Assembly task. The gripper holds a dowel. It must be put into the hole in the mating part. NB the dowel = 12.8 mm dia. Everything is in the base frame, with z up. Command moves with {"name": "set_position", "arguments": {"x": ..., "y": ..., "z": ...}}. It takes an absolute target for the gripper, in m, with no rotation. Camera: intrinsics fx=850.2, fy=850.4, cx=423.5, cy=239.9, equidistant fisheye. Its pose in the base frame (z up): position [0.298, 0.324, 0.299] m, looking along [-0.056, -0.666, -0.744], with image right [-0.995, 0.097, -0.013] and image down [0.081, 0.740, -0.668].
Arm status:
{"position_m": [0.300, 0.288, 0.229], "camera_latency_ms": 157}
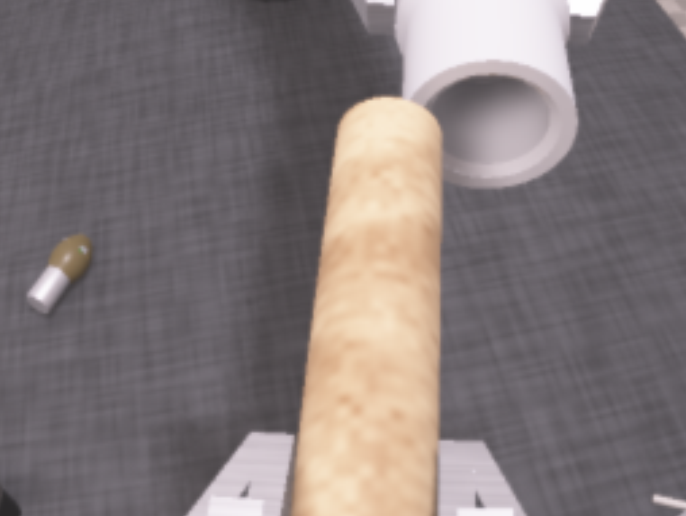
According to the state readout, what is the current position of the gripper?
[0.300, 0.288, 0.229]
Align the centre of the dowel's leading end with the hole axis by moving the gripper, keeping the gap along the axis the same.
{"name": "set_position", "arguments": {"x": 0.288, "y": 0.289, "z": 0.228}}
